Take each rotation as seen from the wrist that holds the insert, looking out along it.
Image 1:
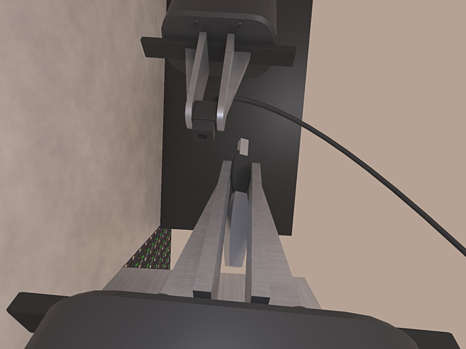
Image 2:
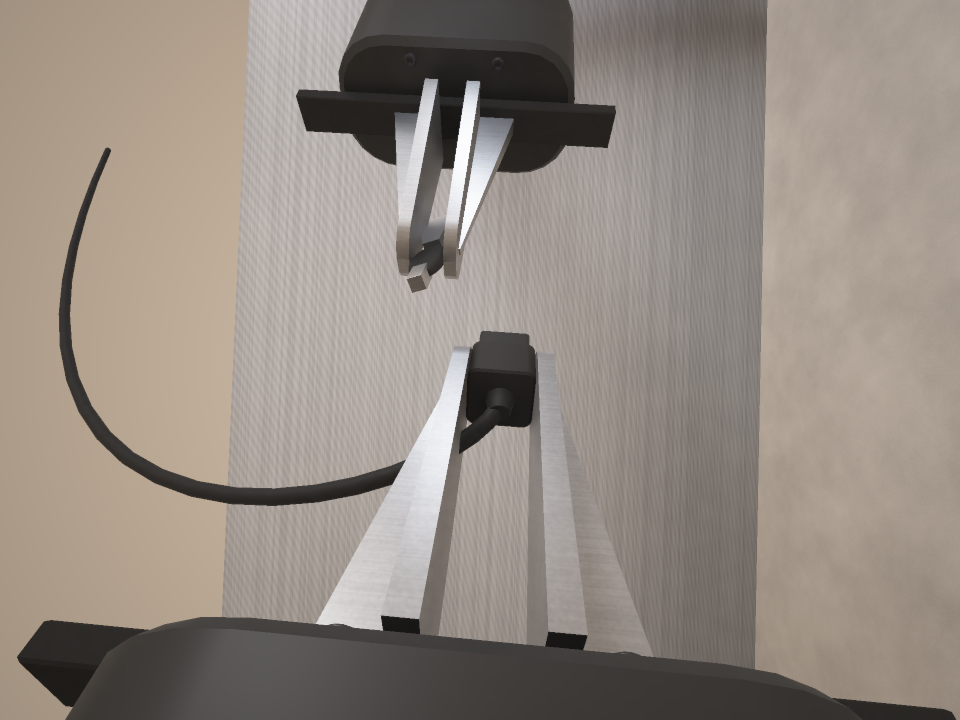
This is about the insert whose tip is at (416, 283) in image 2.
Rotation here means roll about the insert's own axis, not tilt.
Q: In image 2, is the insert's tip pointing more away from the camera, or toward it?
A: toward
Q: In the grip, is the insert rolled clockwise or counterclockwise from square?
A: clockwise
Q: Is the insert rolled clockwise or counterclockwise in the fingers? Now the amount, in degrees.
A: clockwise, 20 deg
